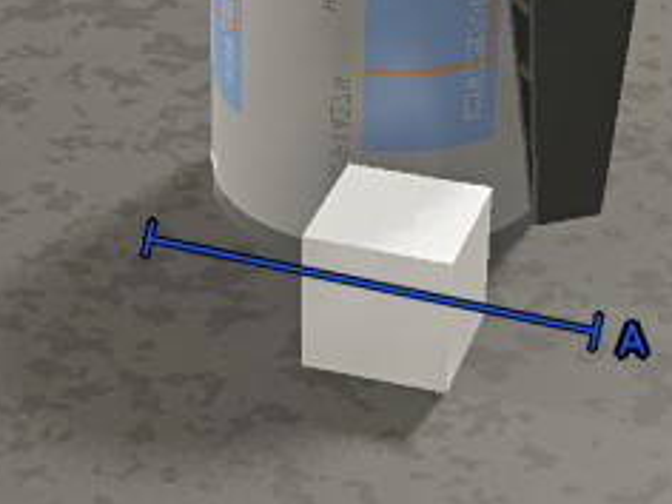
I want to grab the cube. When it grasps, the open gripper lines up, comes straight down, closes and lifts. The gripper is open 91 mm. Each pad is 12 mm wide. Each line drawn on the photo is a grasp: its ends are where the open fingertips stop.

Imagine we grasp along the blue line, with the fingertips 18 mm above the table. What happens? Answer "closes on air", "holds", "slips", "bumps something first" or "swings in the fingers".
holds
